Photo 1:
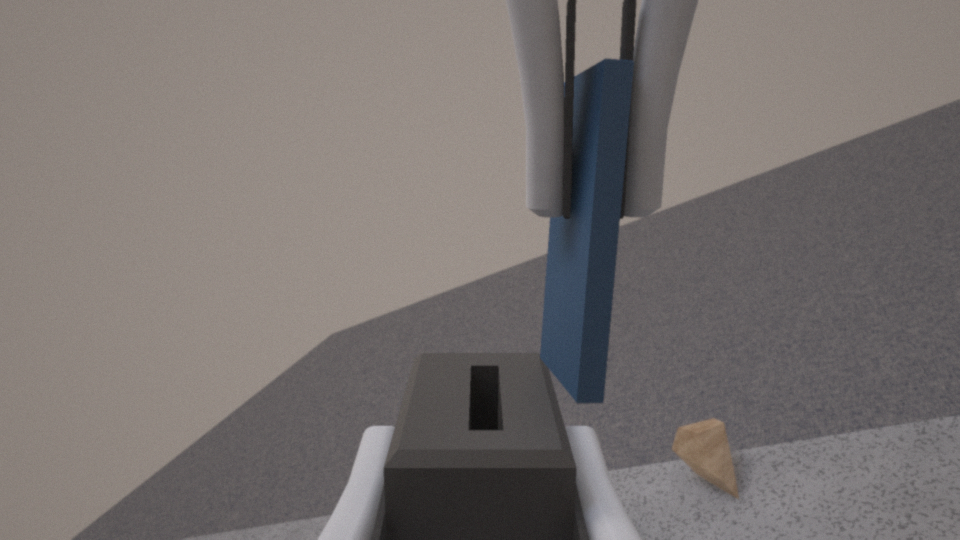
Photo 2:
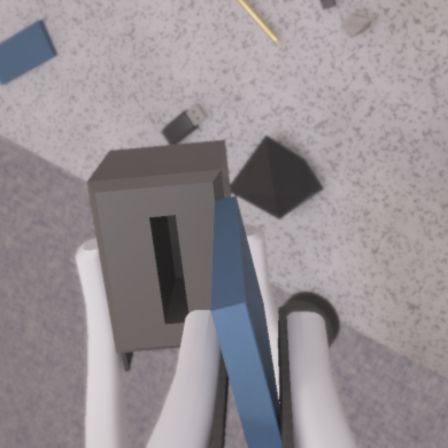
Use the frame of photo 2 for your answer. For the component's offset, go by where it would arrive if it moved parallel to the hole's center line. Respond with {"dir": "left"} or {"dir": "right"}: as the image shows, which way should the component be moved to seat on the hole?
{"dir": "left"}
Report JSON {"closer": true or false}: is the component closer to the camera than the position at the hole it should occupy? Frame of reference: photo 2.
{"closer": true}
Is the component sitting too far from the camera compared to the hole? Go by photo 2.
No
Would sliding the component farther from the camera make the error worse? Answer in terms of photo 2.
No
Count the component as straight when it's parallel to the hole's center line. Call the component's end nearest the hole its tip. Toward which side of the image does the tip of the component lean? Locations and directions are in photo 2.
Left
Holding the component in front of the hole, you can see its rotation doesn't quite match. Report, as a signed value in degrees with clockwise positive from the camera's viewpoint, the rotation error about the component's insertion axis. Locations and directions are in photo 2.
-8 degrees
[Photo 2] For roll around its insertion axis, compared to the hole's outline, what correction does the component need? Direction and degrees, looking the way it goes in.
Clockwise 8°
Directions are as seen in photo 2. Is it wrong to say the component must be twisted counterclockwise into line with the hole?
Yes
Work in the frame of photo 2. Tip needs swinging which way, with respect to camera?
Toward the camera.
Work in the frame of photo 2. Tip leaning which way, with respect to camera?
Away from the camera.
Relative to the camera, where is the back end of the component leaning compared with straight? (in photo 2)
Toward the camera
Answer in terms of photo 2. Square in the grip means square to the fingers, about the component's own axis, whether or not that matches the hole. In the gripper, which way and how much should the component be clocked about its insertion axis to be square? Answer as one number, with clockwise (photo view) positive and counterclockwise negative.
15°
